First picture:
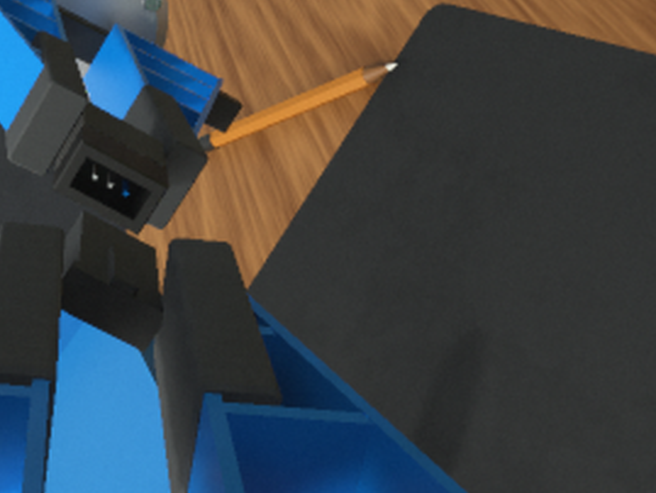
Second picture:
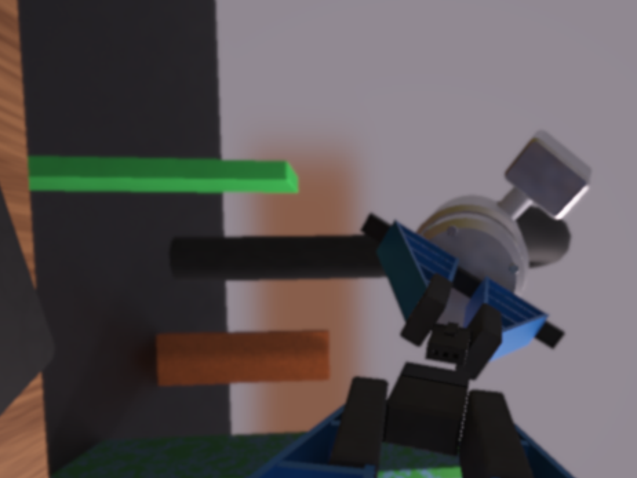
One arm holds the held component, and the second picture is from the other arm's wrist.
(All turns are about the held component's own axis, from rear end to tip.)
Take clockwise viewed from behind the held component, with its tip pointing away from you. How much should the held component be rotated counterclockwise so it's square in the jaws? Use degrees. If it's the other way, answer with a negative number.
24
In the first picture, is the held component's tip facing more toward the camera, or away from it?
Away
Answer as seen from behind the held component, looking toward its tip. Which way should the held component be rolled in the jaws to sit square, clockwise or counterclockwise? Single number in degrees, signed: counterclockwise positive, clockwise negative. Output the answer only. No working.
24
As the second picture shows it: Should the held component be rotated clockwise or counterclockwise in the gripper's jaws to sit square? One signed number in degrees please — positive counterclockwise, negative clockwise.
-24
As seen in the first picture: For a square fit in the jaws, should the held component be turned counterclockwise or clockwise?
Counterclockwise
